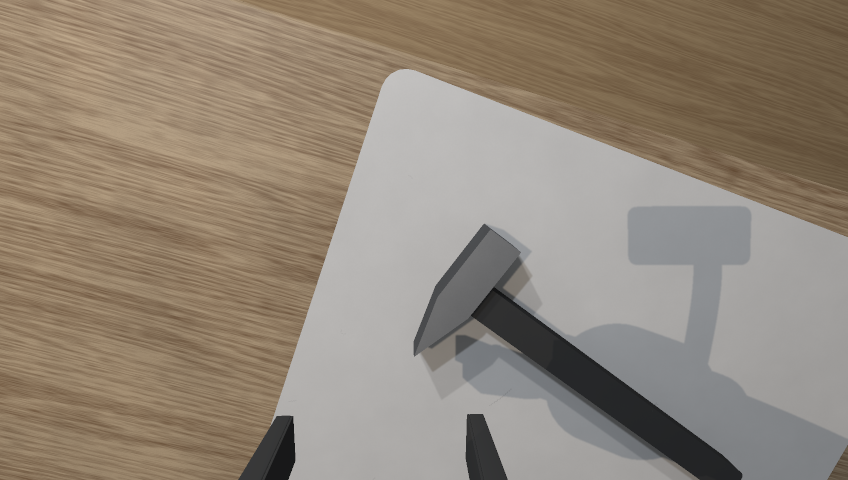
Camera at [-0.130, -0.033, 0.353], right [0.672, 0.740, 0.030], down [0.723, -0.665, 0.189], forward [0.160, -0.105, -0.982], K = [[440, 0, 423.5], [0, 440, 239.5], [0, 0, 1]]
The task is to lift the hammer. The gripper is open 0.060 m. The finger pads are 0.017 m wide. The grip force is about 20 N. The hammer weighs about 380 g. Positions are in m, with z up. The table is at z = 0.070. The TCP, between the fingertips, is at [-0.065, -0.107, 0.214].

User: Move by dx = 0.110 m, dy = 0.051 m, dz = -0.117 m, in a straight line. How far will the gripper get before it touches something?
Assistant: All the way

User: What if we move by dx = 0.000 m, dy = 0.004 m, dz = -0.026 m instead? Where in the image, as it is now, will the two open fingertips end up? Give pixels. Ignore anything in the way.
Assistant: [317, 391] and [464, 390]

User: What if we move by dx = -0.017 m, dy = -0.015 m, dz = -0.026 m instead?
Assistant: [254, 393] and [403, 391]
